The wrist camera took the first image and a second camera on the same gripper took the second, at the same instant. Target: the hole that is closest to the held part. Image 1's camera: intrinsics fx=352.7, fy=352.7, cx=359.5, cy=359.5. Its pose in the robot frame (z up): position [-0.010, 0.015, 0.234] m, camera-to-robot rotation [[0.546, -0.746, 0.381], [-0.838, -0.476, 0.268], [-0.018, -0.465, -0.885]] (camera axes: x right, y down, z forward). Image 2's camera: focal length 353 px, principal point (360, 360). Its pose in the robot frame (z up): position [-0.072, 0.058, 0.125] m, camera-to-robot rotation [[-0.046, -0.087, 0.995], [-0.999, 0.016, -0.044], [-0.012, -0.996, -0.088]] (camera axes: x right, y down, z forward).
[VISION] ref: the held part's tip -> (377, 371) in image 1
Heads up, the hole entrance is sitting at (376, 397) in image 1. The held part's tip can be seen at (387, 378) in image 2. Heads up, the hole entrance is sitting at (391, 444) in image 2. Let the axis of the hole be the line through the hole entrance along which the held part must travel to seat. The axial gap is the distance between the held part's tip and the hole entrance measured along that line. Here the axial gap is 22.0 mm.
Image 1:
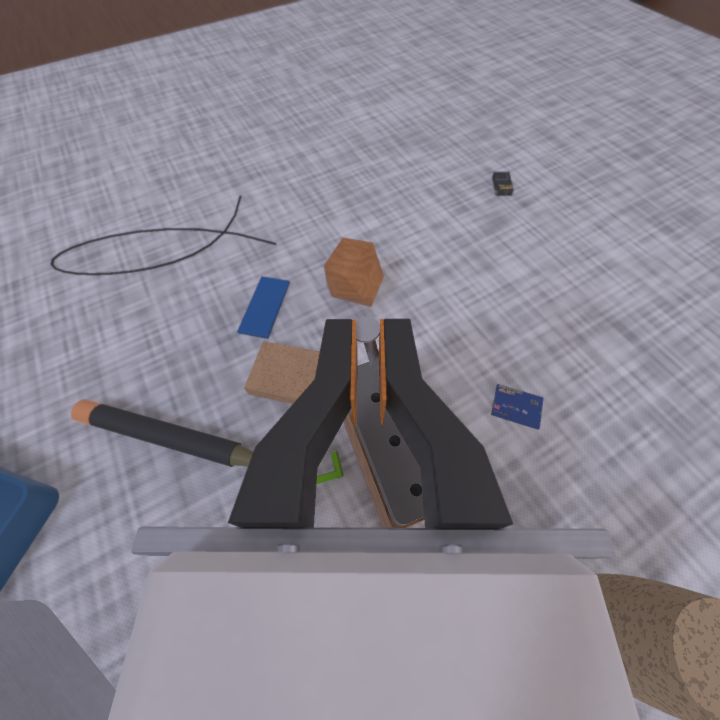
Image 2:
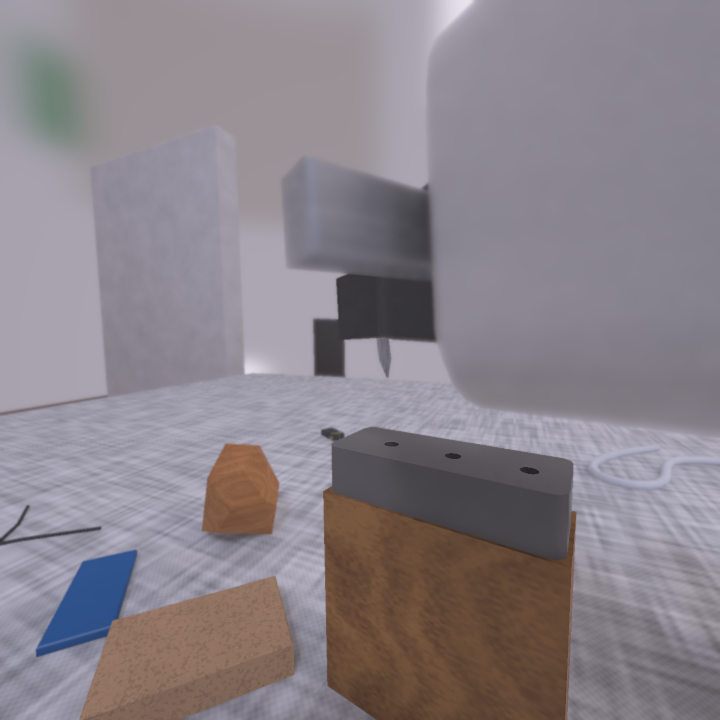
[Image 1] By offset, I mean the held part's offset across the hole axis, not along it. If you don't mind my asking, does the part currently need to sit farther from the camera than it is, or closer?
closer

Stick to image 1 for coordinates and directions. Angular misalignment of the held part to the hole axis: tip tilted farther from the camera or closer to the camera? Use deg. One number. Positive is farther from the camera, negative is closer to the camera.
0

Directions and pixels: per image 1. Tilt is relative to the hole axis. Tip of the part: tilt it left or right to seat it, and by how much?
Left by 8°

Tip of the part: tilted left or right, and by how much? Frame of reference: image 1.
Right by 8°

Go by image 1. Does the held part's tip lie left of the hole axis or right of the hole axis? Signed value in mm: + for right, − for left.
0.1
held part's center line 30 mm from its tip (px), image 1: (366, 330)
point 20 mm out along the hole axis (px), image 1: (377, 378)
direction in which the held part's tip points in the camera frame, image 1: [0.16, 0.47, 0.87]
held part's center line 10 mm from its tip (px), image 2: (383, 348)
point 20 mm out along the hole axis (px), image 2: (391, 384)
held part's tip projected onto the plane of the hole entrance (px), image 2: (387, 442)
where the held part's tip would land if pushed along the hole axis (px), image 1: (376, 393)

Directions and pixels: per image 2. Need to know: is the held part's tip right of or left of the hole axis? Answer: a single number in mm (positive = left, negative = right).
1.2

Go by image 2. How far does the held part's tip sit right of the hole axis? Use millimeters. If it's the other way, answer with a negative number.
-1.2
